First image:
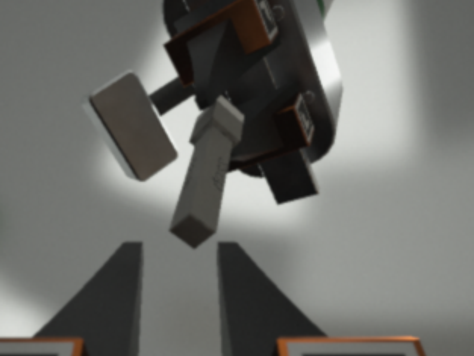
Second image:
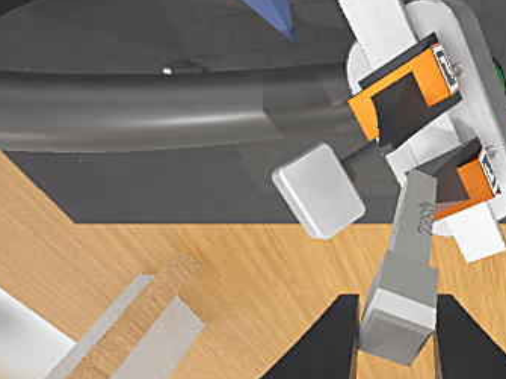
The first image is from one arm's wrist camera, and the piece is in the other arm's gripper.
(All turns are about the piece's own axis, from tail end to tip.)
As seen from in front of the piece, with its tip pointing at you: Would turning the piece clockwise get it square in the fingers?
Yes
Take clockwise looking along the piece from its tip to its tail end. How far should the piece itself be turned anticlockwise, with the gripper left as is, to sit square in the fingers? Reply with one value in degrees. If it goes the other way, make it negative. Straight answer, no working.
-21
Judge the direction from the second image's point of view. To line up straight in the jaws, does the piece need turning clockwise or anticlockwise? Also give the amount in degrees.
21 degrees anticlockwise
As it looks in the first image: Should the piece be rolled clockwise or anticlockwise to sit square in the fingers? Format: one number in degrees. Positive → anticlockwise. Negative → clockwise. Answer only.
-21
